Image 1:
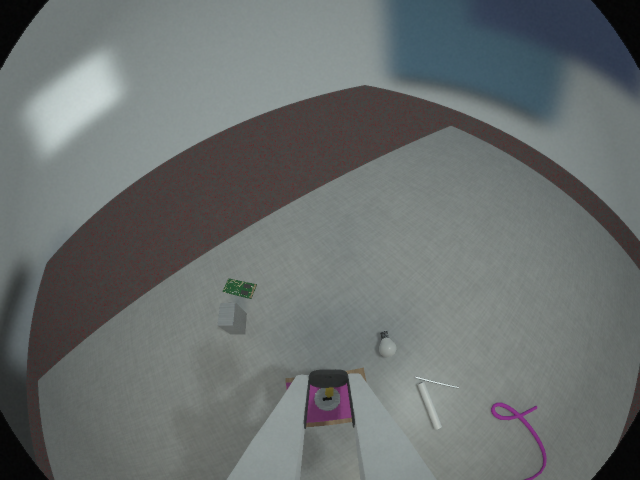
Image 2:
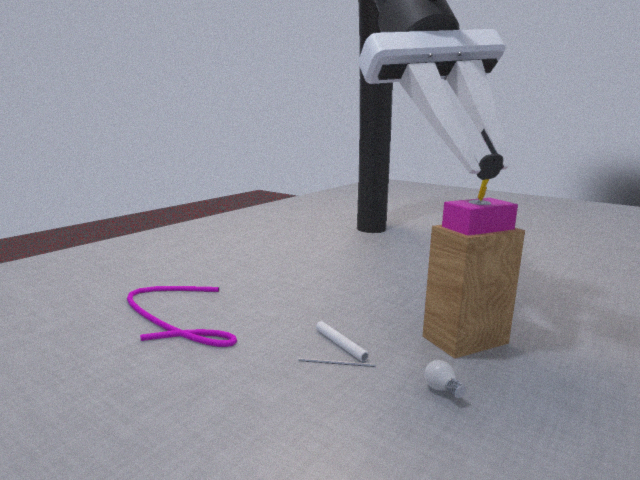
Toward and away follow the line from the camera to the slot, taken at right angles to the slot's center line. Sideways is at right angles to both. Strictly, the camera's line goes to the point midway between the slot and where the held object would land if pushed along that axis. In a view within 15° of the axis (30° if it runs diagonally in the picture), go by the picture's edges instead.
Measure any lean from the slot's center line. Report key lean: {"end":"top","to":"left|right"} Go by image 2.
{"end":"top","to":"right"}
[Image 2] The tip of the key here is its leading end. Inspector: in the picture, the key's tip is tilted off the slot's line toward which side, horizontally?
Left
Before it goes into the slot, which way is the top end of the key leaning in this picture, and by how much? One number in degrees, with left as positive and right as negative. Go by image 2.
-8°
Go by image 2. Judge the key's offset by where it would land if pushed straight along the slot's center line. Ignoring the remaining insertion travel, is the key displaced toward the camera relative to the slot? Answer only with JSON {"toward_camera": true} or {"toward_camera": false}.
{"toward_camera": true}
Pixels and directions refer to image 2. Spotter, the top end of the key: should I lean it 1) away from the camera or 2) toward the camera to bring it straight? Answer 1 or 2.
1
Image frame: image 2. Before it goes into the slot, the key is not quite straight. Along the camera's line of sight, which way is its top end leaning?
Toward the camera
